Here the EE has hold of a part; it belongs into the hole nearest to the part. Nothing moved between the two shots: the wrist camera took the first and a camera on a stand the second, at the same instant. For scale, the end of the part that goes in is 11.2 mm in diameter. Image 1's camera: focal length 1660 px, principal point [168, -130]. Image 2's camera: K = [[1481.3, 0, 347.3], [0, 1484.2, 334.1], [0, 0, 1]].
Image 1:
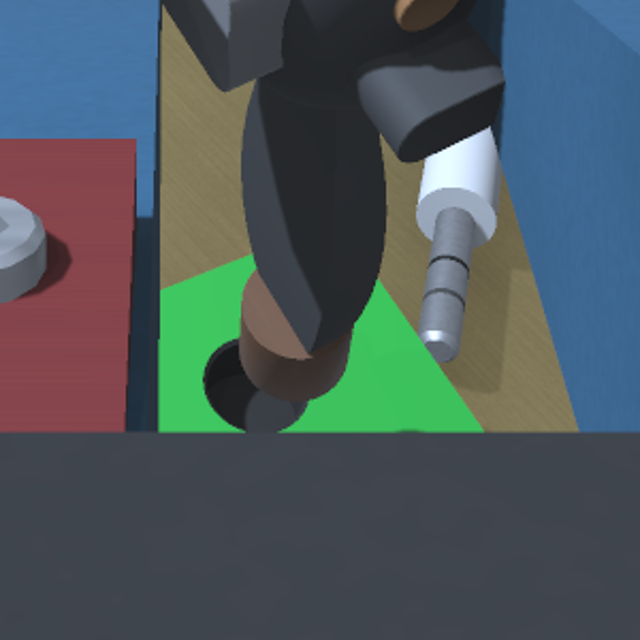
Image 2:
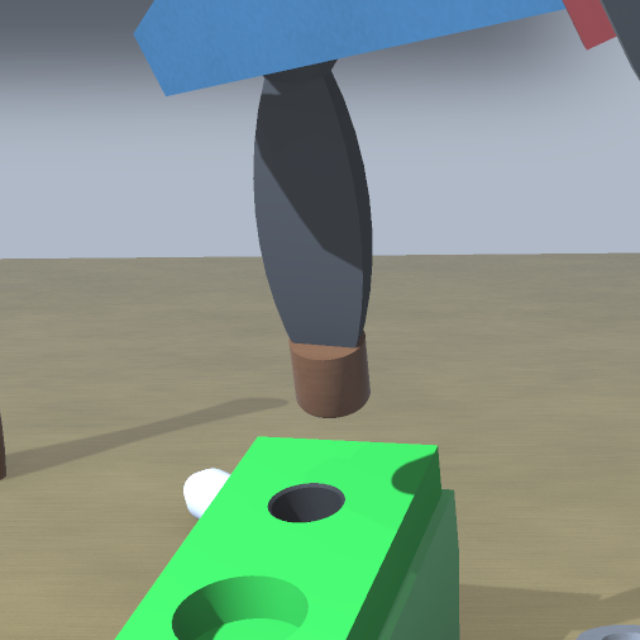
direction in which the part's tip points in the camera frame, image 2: [0.08, 0.84, 0.54]
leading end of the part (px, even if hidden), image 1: [293, 351]
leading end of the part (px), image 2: [333, 397]
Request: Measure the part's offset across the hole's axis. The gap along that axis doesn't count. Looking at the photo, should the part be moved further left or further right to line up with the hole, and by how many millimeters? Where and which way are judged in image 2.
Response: Further left, 6.1 mm
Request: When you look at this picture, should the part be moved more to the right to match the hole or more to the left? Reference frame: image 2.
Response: left
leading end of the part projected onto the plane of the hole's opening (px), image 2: [347, 517]
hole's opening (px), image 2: [306, 502]
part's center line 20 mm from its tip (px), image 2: [321, 282]
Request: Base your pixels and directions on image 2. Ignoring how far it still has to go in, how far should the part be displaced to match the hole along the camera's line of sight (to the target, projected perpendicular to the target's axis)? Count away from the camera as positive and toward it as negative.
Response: +6.1 mm
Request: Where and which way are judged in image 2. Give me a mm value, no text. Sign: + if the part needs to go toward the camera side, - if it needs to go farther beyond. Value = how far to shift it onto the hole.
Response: -6.1
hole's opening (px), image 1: [256, 384]
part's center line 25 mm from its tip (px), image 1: [307, 232]
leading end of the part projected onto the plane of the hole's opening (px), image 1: [264, 454]
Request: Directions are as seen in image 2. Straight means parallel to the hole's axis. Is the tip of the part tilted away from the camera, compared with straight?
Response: Yes
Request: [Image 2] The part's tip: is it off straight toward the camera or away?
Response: Away, by 10°.
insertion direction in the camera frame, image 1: [-0.10, 0.74, 0.67]
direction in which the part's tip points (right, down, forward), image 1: [0.01, 0.65, 0.76]
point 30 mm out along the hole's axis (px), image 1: [297, 228]
